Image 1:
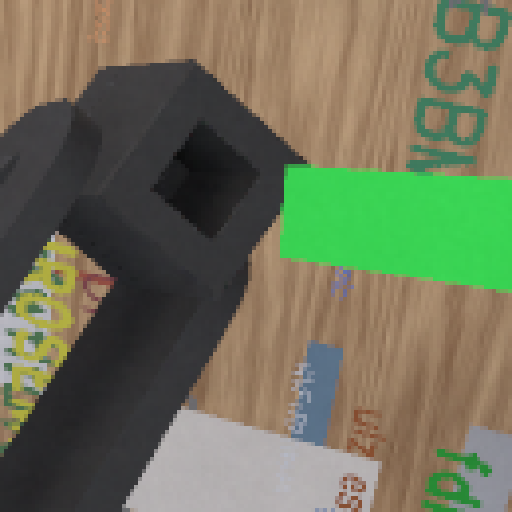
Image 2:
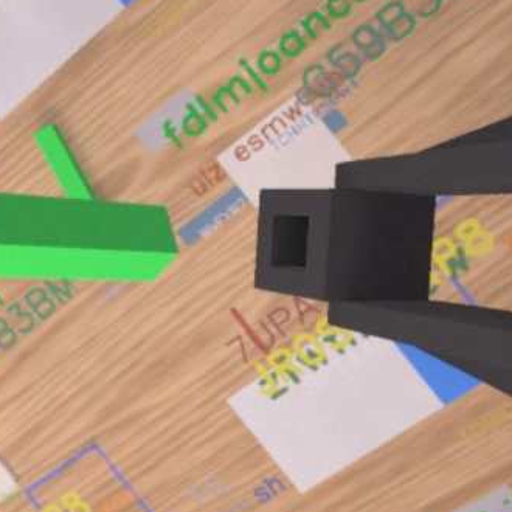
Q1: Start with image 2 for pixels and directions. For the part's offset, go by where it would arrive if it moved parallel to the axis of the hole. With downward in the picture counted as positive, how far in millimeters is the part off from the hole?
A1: +1.0 mm
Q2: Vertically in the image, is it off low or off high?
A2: Low
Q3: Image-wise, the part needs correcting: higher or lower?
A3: Higher
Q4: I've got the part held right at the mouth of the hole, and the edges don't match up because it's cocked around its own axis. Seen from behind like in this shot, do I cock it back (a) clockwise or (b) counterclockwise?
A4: a
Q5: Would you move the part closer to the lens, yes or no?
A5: No
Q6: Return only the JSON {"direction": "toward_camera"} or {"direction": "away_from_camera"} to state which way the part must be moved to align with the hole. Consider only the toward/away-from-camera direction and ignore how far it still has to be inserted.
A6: {"direction": "away_from_camera"}
